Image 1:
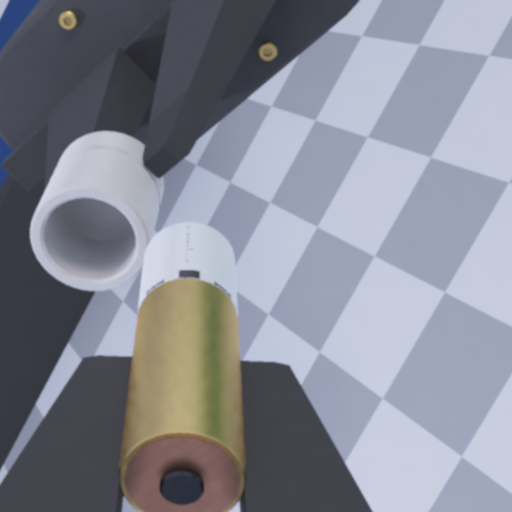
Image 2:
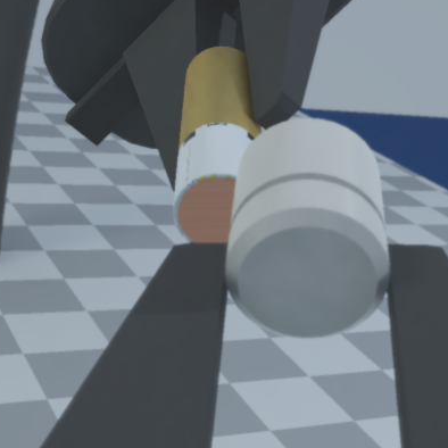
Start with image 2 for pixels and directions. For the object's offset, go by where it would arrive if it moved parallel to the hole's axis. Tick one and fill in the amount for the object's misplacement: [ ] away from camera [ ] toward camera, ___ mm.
Away from camera, 12.0 mm

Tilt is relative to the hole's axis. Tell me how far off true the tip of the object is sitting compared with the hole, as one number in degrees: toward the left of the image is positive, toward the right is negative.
-4°

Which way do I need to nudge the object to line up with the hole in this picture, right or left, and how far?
Right, 12.6 mm

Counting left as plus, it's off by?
12.6 mm

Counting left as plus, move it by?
-12.6 mm

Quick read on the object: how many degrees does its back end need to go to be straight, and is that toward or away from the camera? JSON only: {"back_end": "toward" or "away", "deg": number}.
{"back_end": "toward", "deg": 2}
